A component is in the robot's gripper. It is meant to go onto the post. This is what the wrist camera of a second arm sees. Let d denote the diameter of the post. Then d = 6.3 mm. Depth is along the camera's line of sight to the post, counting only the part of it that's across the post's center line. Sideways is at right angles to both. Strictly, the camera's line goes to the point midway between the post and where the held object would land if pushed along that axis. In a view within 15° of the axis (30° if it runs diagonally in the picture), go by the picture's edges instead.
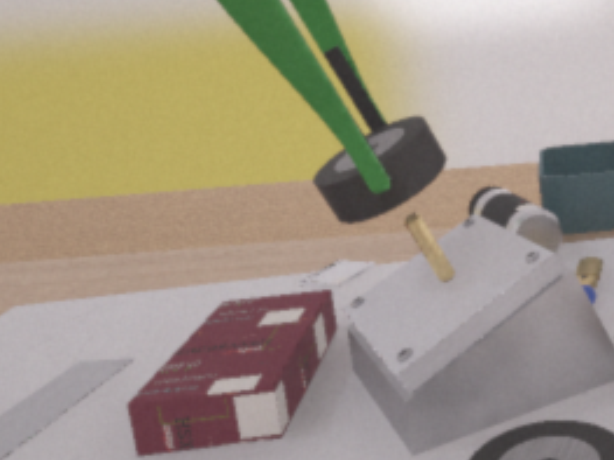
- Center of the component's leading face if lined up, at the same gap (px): [399, 199]
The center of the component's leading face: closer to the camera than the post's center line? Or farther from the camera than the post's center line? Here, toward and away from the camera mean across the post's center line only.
Farther
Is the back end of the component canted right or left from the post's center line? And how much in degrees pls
0°
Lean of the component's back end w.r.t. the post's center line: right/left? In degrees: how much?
0°
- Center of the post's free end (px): [410, 216]
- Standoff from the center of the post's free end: 7 mm
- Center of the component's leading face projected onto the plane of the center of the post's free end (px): [403, 203]
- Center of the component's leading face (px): [393, 187]
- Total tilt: 0°
